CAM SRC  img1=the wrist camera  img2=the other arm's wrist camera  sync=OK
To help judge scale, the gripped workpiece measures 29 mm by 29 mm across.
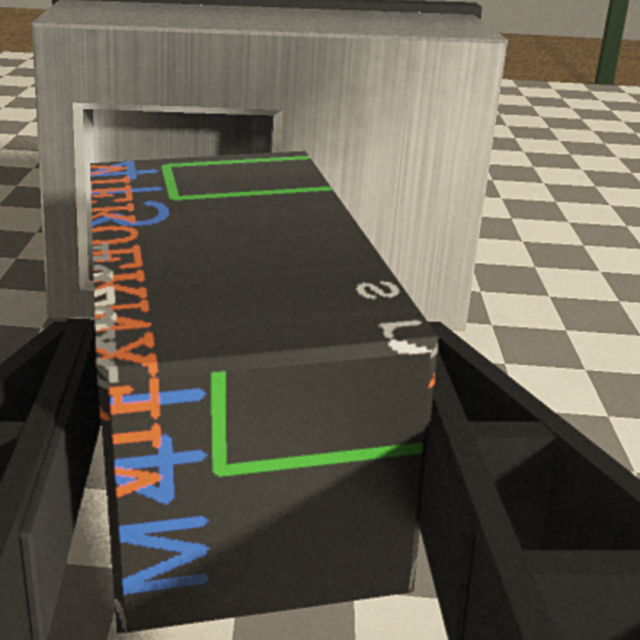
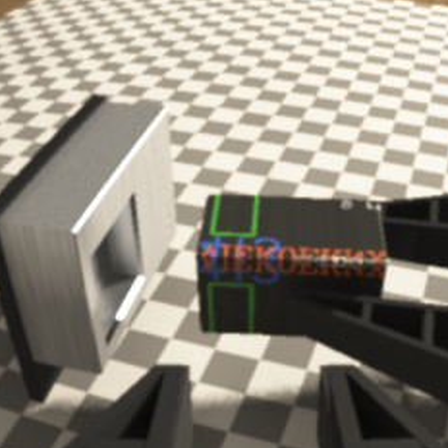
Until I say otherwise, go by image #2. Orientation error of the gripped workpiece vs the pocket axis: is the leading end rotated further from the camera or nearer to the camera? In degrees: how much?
8° nearer
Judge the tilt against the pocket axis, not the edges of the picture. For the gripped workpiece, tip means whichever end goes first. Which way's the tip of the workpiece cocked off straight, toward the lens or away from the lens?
Toward
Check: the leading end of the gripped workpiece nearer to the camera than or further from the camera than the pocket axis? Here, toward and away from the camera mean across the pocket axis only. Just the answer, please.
further
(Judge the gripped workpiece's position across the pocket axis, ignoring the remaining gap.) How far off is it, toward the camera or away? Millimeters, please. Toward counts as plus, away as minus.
-2.2 mm
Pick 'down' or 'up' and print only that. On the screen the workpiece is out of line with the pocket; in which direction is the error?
up
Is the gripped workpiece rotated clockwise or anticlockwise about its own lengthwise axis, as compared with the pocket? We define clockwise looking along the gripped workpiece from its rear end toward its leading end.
anticlockwise
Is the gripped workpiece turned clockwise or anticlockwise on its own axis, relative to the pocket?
anticlockwise
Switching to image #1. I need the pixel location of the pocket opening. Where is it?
x=177, y=203
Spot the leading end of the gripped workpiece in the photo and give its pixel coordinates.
x=200, y=251
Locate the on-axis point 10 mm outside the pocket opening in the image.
x=172, y=227
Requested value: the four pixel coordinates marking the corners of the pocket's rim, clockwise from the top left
x=81, y=111, x=274, y=117, x=265, y=289, x=87, y=283
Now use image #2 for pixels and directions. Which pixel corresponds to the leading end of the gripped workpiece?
x=202, y=262
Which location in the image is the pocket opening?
x=120, y=268
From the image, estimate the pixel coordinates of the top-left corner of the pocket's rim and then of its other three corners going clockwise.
x=133, y=197, x=142, y=277, x=107, y=341, x=93, y=258
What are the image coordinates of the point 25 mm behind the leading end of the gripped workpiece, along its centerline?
x=288, y=265
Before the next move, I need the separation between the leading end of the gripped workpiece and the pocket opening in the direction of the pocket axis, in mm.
24.4
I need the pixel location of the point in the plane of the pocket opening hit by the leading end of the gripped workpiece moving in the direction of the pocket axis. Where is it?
x=125, y=251
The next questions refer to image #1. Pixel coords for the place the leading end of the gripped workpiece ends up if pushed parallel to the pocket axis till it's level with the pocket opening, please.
x=207, y=190
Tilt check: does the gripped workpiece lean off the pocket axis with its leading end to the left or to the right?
left
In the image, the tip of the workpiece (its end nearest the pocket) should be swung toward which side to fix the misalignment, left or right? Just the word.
right
